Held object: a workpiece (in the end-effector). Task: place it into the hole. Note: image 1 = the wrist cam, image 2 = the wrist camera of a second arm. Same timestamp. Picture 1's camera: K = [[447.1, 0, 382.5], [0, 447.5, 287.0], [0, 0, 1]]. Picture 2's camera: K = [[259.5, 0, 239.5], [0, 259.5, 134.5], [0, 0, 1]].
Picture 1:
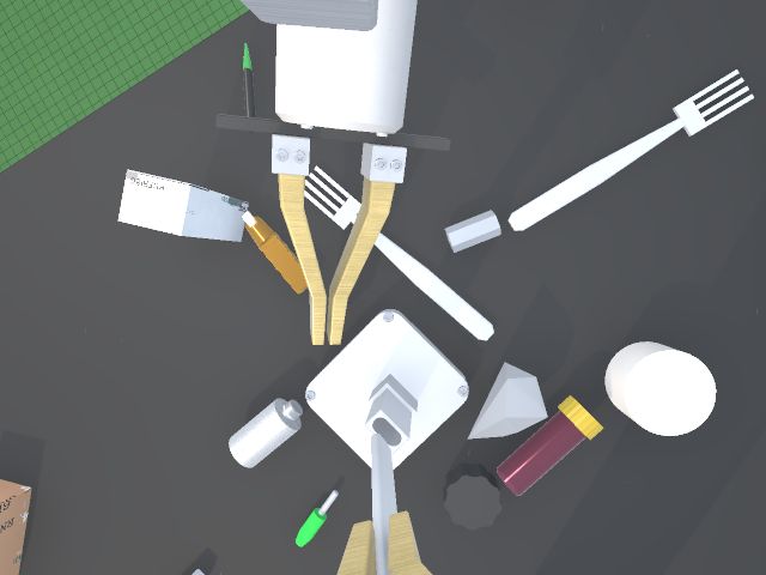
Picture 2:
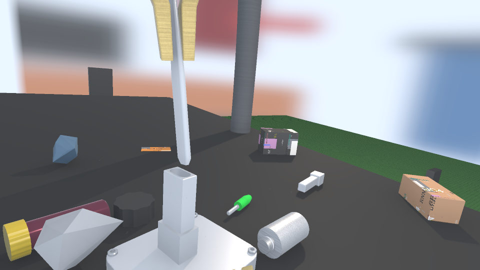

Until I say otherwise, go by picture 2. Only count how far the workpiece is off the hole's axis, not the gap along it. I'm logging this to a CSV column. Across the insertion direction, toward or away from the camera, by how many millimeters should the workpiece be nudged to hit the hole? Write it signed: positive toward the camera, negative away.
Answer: 2
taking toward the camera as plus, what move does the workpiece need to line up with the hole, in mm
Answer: +2 mm
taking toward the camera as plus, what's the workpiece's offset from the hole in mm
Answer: -2 mm
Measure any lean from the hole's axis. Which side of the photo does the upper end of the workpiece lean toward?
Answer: The left.
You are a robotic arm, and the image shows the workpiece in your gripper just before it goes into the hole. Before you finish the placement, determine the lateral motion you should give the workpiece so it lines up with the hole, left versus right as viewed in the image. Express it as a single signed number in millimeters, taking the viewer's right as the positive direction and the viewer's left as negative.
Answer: -3 mm
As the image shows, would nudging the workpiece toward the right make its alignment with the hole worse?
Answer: Yes
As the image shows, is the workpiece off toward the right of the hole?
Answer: Yes
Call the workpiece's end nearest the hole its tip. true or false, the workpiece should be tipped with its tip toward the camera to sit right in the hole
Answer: false
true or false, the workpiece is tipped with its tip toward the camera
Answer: true
